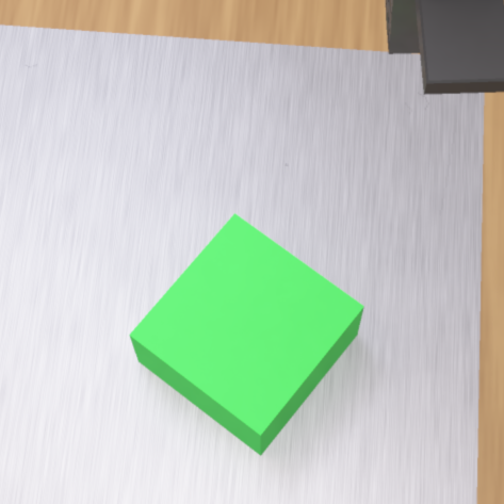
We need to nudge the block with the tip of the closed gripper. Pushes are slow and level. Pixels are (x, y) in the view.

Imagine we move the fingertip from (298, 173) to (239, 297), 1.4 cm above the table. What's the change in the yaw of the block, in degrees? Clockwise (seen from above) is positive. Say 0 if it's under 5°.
-24
